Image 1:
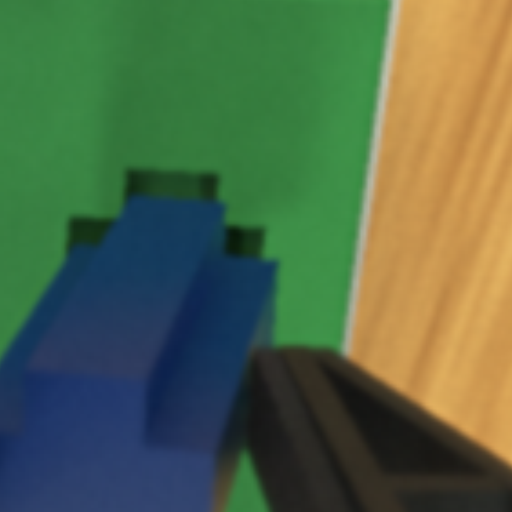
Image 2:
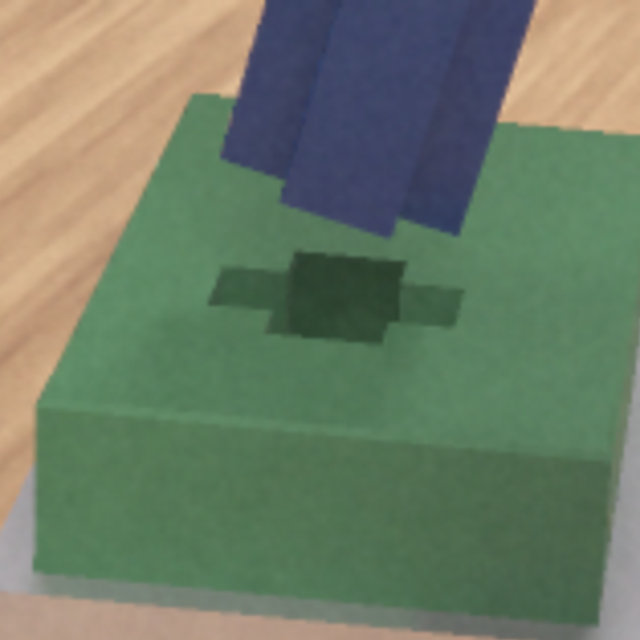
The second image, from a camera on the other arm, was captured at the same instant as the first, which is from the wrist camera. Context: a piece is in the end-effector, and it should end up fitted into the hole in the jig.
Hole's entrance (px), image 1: (162,266)
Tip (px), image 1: (173,297)
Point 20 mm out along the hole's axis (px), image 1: (189,344)
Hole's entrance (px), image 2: (337,296)
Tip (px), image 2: (342,179)
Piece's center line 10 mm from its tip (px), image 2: (385,44)
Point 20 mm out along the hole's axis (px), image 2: (350,15)
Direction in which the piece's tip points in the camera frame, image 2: [-0.33, 0.80, 0.50]
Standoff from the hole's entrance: 9 mm
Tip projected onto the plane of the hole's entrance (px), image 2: (337,296)
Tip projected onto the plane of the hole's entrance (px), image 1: (162,266)
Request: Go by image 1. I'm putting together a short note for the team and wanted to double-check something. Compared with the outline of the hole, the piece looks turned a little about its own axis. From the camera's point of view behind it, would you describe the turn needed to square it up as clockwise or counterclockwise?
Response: Clockwise
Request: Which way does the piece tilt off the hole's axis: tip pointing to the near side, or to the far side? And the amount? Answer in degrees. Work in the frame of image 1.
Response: 6° to the far side
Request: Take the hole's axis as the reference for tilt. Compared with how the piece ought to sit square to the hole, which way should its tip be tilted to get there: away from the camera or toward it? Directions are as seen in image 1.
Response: Toward it
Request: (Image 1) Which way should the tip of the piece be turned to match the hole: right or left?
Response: Left
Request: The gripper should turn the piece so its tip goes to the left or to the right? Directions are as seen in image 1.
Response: So the tip goes to the left.
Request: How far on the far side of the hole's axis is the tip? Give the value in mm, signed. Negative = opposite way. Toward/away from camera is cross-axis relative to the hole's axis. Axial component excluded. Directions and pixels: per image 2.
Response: 0
